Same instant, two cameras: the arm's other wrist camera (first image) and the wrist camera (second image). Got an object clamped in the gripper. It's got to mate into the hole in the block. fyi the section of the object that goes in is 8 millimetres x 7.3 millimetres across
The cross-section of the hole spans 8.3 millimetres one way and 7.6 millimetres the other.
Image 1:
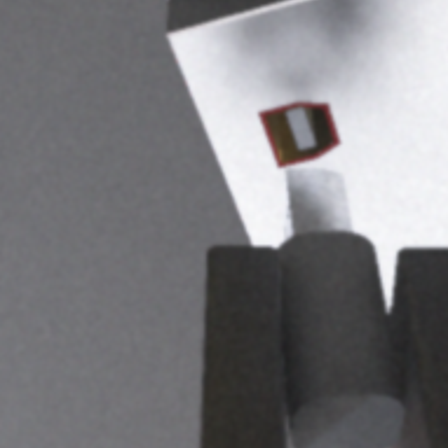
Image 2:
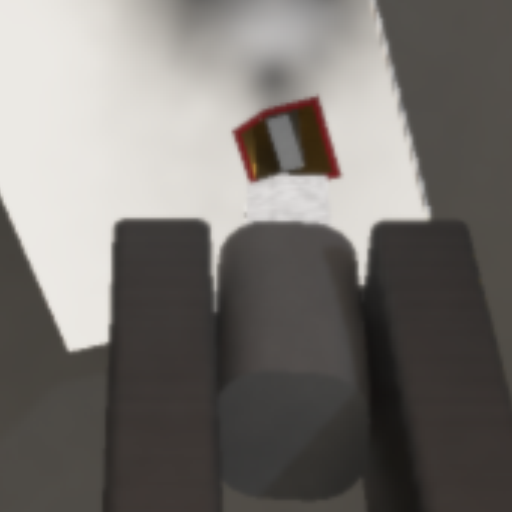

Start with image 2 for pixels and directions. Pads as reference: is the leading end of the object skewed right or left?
right

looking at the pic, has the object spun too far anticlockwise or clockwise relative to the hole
clockwise

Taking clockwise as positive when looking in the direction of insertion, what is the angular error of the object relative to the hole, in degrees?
18°

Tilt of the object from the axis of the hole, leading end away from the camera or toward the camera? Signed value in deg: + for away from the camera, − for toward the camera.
7

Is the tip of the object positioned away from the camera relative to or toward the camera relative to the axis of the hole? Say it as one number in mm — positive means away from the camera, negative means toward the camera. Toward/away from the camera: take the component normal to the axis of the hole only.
-0.4
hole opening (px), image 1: [301, 132]
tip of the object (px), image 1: [311, 189]
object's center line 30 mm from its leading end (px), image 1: [342, 392]
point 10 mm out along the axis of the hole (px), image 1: [306, 180]
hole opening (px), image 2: [285, 147]
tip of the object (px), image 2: [285, 211]
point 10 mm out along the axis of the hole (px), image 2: [290, 206]
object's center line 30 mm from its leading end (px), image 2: [289, 403]
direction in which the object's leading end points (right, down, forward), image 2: [0.07, -0.45, 0.89]
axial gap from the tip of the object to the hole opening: 11.4 mm
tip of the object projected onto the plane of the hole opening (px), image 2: [279, 144]
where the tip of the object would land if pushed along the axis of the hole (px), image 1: [306, 134]

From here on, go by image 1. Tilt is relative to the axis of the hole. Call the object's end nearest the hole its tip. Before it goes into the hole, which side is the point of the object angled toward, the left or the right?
It's angled toward the left.

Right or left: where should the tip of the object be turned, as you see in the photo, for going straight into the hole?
right
